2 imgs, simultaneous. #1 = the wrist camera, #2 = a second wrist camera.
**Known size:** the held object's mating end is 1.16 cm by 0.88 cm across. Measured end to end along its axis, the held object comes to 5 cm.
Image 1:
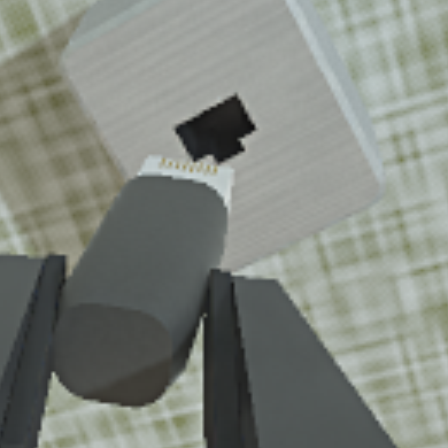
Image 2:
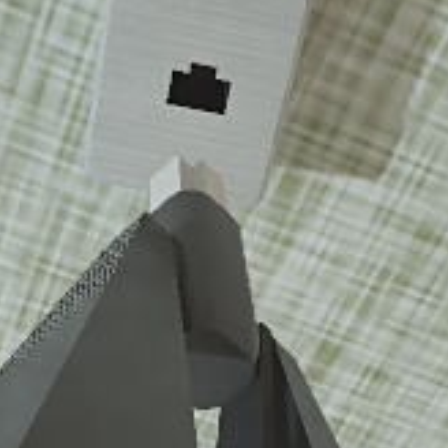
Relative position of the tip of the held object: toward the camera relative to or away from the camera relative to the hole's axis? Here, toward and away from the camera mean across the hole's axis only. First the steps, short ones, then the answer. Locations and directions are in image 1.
Image 1: leading end at [188, 184], hole at [215, 128]
Image 2: leading end at [188, 188], hole at [198, 92]
Let g be the gap along the axis, d the offset away from image 1's camera, and s the offset to the right in image 1
s ≈ -2.6 mm
In image 1 it looks 7.8 mm out along the axis: 0.31 g + 0.95 d + 0.02 s = 7.8
In image 2 it looks 15.7 mm out along the axis: 0.29 g - 0.66 d - 0.7 s = 15.7
Solving: g = 38.3 mm, d = -4.2 mm
=> toward
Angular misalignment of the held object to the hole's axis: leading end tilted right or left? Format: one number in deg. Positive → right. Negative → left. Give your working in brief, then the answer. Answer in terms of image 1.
Leading end at [188, 184]
50 mm back along its center line: [112, 354]
If it were straight, that would be at [157, 364]
The difference has a component of 45.9 px left
At about 10.15 px/mm, that's 45.9 / 10.15 = 4.5 mm
Its tail end leans asin(4.5 / 50) = 5° that way, so its leading end points right
=> 5
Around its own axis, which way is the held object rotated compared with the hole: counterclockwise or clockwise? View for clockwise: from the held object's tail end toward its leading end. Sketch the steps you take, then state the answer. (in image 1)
Across its leading end, its midline runs from [146, 178] to [231, 191]
Matched to the hole, that would run from [152, 202] to [226, 166]
So it's rolled about 35° clockwise
=> clockwise
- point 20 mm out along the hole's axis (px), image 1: [209, 170]
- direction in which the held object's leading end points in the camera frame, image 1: [0.18, -0.45, 0.87]
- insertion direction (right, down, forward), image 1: [0.09, -0.47, 0.88]
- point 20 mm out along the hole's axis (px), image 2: [197, 125]
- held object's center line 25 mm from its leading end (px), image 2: [194, 265]
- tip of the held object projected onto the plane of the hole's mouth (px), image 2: [191, 115]
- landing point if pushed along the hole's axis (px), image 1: [203, 101]
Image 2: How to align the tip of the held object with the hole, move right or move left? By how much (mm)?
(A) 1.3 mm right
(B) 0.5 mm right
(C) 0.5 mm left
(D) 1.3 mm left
A
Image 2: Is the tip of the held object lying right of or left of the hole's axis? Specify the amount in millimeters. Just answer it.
1.3 mm left
